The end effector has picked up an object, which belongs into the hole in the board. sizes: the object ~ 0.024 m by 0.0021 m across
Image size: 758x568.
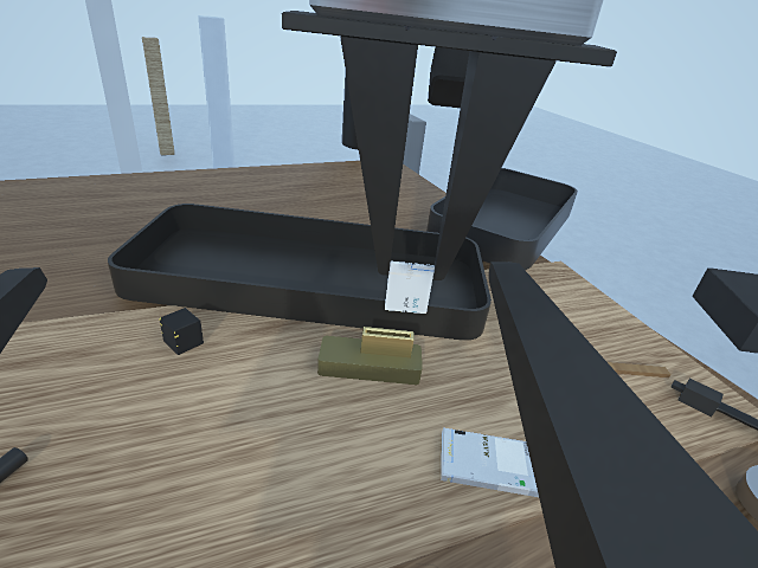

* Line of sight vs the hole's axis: 52.4 deg
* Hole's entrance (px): (388, 332)
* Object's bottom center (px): (405, 311)

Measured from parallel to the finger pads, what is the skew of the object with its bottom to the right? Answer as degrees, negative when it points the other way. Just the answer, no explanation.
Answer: 0.4
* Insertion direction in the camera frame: [-0.10, 0.84, 0.53]

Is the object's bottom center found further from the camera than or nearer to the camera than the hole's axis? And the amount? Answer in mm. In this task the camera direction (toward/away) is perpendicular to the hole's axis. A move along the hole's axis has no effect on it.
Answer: Further, 7.6 mm

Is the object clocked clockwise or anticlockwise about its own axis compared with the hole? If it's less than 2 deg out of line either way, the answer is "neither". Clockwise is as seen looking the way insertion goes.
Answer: neither
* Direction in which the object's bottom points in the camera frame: [-0.09, 0.82, 0.57]
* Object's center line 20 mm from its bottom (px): (409, 282)
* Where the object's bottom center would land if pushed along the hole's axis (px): (402, 327)
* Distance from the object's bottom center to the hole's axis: 11.0 mm
